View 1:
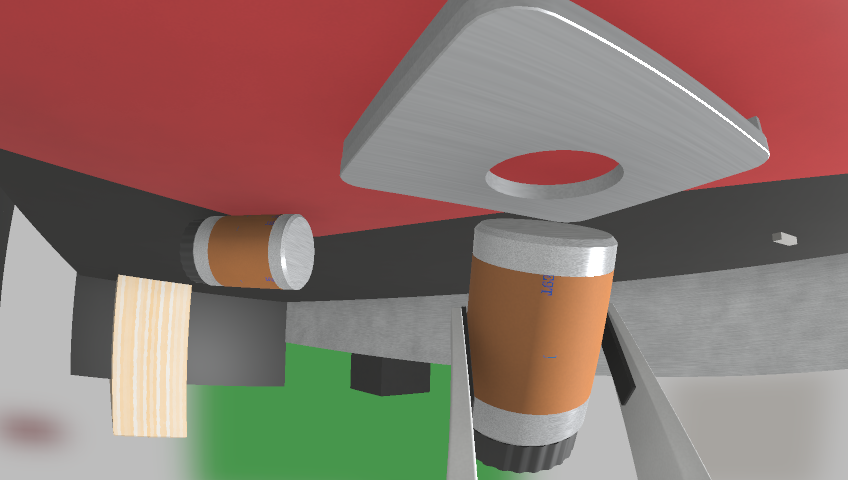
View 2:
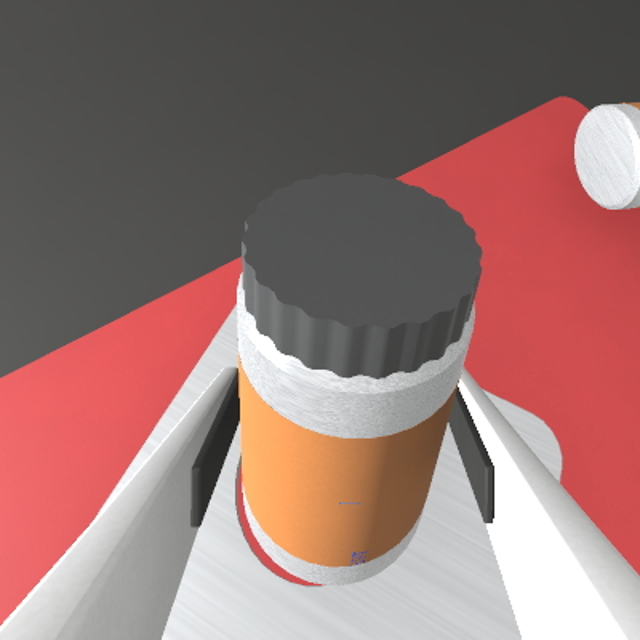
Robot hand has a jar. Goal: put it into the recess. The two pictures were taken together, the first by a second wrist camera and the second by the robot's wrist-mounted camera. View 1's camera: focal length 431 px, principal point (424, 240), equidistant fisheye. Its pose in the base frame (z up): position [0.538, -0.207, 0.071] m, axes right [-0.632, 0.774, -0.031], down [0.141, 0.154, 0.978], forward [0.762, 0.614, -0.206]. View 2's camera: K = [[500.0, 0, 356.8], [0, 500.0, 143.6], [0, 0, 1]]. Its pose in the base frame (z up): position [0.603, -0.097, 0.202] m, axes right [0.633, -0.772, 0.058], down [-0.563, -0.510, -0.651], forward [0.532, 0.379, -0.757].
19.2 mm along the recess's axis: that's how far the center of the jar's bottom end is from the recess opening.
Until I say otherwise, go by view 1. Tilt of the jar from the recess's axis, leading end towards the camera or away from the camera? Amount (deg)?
Towards, 20°
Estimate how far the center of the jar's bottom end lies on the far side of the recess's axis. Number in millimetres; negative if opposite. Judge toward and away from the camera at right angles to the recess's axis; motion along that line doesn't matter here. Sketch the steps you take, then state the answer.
Leading end at (547, 227), recess at (554, 178)
Gap along the axis ≈ 19.2 mm
Pushed straight in, it lands at (544, 175)
Its miss has a component of 3.5 px towards the camera
Scale that way ≈ 0.96 px/mm
Offset = 3.5 / 0.96 = 3.6 mm
Answer: -3.6
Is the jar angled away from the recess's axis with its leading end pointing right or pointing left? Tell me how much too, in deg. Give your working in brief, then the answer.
Leading end at (547, 227)
50 mm back along its center line: (529, 361)
If it were straight, that would be at (547, 375)
The difference has a component of 19.8 px left
At about 2.82 px/mm, that's 19.8 / 2.82 = 7.0 mm
Its rear end leans asin(7.0 / 50) = 8° that way, so its leading end points right
Answer: Right, 8°
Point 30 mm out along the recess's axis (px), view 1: (558, 260)
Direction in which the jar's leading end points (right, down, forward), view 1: [0.06, -0.98, -0.17]
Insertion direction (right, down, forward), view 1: [0.03, -0.98, 0.21]
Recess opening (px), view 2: (318, 476)
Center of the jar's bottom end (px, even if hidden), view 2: (334, 477)
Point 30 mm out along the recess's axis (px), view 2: (318, 460)
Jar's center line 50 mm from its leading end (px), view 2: (349, 353)
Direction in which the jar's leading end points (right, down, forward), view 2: [-0.09, 0.88, 0.46]
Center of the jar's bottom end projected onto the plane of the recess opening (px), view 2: (333, 486)
